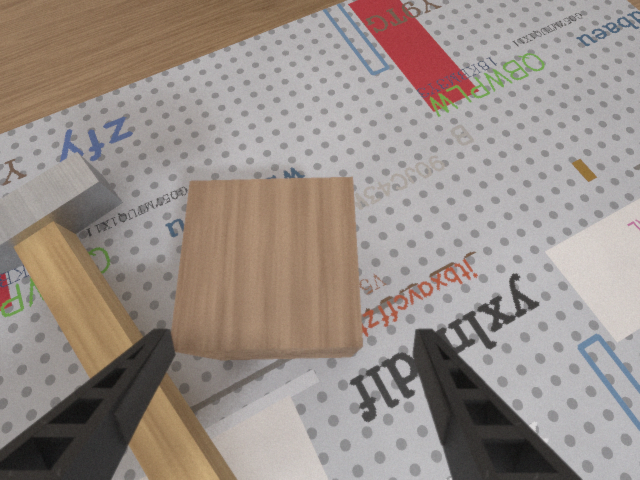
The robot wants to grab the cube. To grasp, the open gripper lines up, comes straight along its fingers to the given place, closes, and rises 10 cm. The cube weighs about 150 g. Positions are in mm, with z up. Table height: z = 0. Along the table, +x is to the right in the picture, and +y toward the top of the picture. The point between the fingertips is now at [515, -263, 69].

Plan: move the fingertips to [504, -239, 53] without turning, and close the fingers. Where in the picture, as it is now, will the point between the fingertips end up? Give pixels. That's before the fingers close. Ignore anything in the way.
[266, 277]

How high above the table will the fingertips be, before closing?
53 mm

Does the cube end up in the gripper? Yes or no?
Yes

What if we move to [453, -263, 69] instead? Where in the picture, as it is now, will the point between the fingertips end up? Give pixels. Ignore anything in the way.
[90, 342]

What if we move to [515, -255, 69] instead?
[293, 314]

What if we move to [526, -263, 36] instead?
[326, 350]

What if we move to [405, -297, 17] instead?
[34, 438]

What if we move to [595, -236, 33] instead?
[487, 282]

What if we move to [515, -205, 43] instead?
[301, 208]

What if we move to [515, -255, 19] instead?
[302, 333]

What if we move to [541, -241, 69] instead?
[371, 270]
